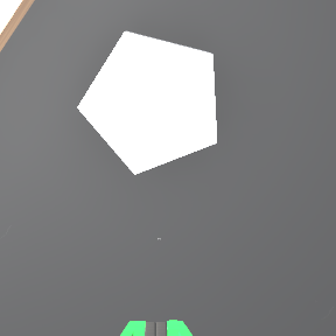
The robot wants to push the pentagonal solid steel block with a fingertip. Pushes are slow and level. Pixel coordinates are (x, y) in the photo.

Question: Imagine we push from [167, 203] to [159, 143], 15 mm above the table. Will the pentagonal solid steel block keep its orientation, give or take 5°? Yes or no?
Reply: Yes
